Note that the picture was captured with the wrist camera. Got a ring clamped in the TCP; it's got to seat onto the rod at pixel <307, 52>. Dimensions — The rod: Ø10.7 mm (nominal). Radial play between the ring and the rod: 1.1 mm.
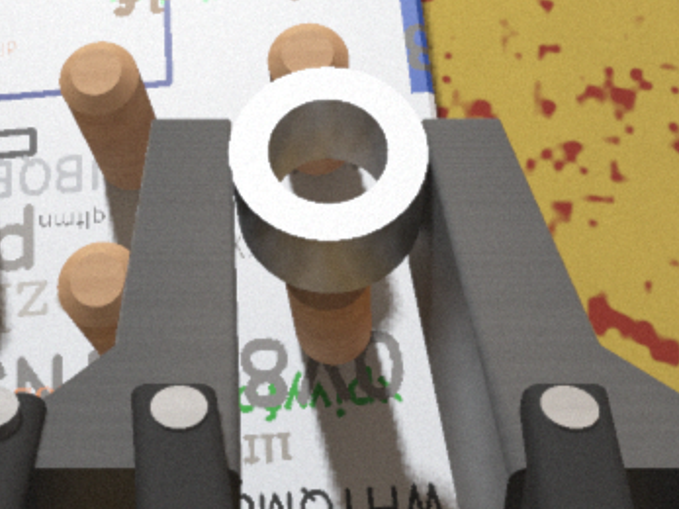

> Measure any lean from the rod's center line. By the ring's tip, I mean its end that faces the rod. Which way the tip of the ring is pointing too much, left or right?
It points too much to the left.

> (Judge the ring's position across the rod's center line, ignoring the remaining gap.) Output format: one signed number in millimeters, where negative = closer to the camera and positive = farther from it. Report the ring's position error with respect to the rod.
-24.5

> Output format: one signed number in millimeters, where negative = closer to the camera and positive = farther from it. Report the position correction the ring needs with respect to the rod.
24.5

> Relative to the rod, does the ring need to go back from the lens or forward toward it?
Back from the lens, 24.5 mm.

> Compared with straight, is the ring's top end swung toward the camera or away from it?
The top end is swung away from the camera.

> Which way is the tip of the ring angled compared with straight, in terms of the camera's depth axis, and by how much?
Toward the camera, 8.8°

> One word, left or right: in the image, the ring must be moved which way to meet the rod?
left
